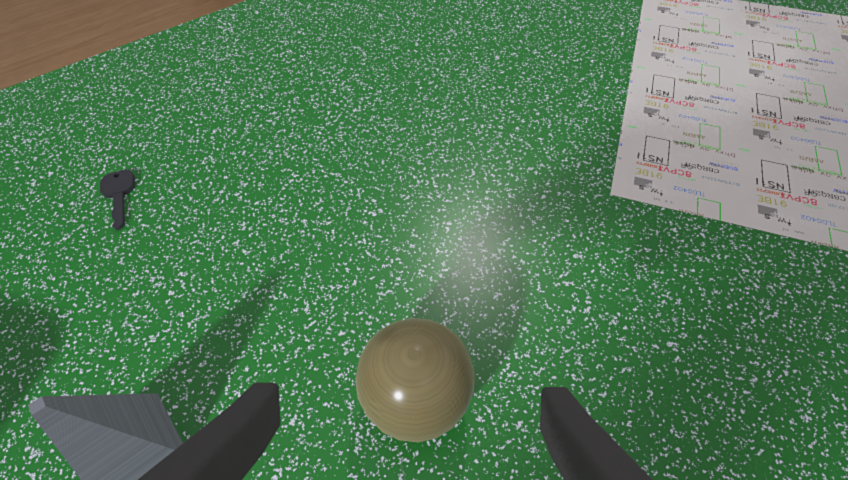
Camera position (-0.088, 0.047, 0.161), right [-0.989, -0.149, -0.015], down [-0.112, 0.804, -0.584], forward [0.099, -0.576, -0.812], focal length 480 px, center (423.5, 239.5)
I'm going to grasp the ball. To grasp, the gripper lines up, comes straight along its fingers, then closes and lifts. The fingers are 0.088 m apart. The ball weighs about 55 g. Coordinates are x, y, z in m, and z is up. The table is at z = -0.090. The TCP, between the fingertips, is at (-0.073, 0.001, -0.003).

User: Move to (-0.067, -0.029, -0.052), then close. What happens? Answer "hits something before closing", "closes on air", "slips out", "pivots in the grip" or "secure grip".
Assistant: secure grip

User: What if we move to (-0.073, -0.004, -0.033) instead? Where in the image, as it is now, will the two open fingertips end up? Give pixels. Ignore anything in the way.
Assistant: (302, 418) and (526, 422)

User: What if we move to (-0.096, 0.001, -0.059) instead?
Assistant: (364, 453) and (570, 456)

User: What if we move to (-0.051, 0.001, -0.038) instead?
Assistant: (249, 423) and (468, 427)

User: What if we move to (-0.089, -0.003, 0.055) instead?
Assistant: (285, 326) and (652, 330)

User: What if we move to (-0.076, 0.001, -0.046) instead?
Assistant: (314, 438) and (529, 442)
